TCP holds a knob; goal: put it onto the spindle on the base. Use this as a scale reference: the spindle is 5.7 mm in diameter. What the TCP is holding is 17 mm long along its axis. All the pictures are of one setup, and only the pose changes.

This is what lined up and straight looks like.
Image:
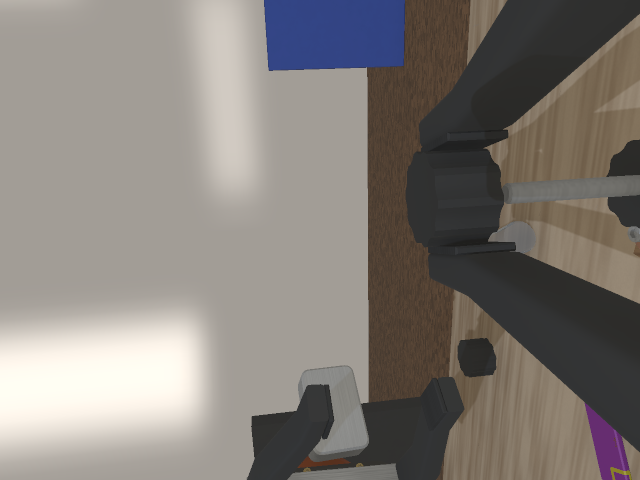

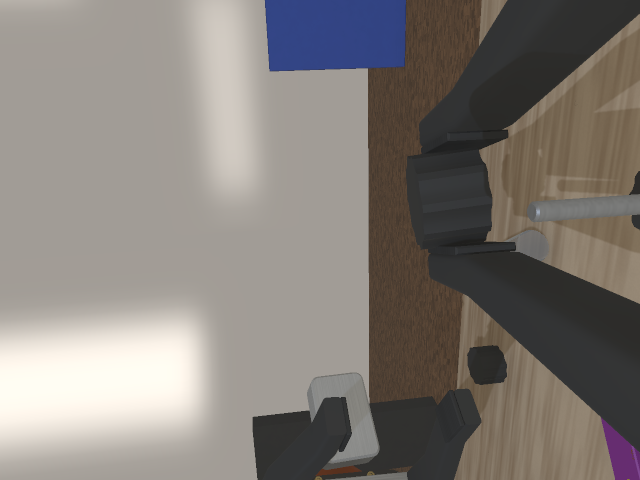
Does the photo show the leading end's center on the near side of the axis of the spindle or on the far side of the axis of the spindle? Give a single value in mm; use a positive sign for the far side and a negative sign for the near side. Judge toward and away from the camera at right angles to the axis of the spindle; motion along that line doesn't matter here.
0.8
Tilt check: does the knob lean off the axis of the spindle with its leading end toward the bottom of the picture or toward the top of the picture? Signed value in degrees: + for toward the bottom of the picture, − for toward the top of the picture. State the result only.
-4
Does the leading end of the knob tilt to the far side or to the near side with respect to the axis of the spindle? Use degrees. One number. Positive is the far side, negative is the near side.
-10
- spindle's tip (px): (531, 212)
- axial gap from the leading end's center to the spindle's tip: 15.0 mm
